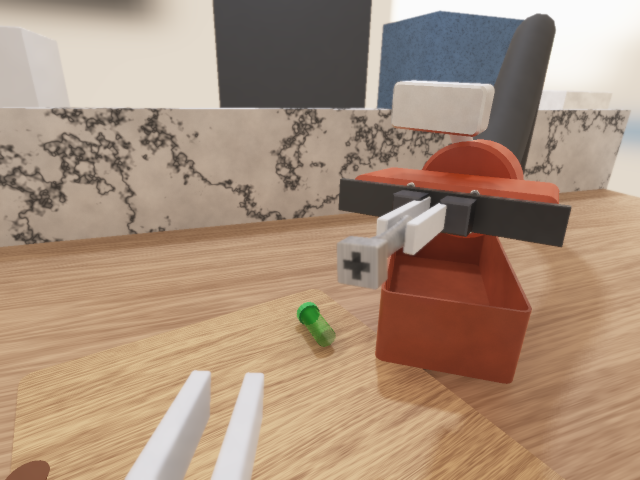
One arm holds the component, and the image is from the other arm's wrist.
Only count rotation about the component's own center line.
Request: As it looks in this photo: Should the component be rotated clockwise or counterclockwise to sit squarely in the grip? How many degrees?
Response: clockwise, 5°
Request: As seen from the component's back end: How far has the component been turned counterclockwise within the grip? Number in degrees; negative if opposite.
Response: -5
